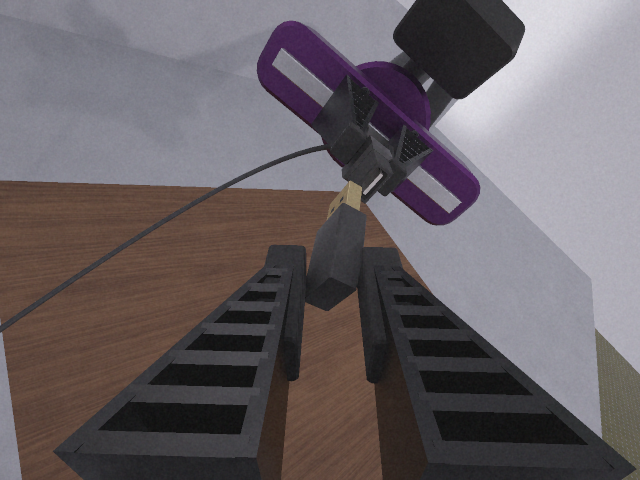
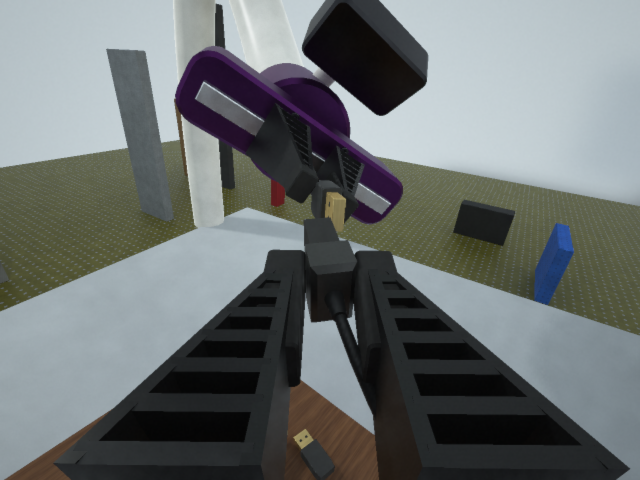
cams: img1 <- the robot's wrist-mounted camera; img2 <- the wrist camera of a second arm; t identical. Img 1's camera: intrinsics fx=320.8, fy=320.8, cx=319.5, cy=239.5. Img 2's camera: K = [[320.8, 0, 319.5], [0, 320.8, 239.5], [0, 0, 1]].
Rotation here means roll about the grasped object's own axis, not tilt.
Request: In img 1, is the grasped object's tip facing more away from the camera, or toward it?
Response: Away
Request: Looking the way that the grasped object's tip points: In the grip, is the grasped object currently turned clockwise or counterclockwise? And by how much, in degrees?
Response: Clockwise, 28 deg
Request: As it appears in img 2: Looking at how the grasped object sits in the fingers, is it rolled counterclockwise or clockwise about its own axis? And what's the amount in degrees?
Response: Counterclockwise, 28 deg
